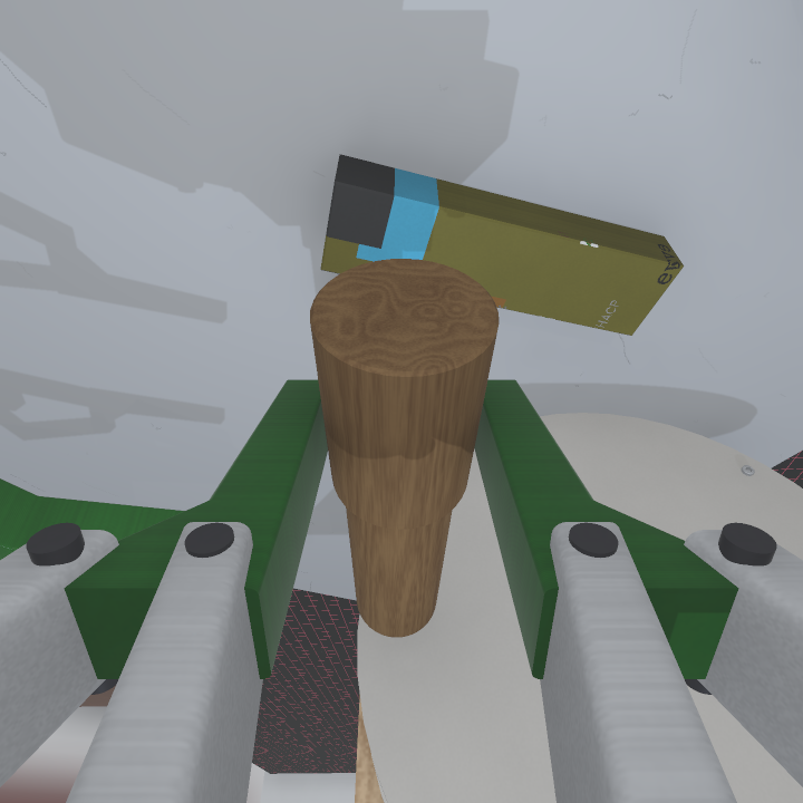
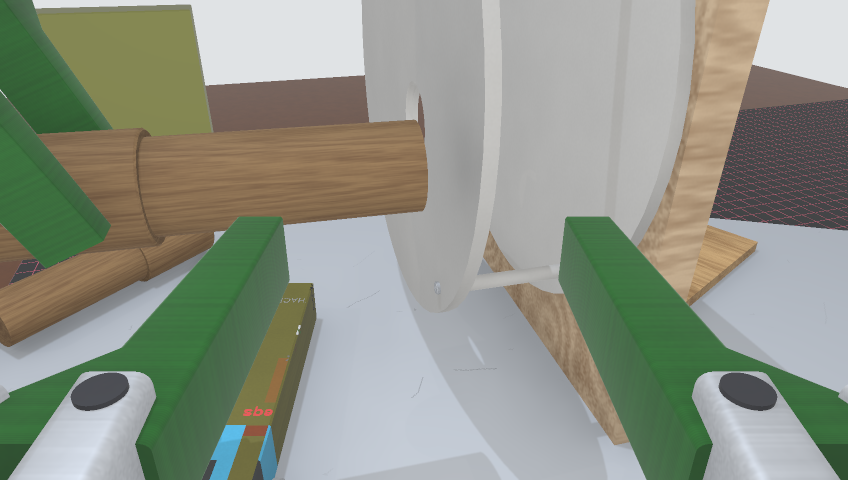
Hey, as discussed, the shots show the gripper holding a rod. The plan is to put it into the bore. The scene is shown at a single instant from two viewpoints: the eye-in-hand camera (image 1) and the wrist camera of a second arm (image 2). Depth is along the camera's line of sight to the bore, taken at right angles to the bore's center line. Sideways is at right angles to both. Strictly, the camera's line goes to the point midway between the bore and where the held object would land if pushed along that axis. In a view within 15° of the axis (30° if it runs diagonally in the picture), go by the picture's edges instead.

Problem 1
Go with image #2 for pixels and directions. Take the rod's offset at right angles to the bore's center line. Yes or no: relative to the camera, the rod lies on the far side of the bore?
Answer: No
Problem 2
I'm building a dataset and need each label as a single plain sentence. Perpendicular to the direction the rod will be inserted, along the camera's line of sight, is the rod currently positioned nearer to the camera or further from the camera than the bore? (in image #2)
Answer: It is positioned nearer to the camera.
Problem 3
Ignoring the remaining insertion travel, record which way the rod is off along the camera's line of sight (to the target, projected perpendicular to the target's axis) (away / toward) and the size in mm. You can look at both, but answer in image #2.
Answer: Toward, 54.4 mm
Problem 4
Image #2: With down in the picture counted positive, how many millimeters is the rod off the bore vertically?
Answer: 12.6 mm
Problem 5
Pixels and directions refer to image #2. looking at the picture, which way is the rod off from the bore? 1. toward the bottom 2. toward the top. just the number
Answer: 1
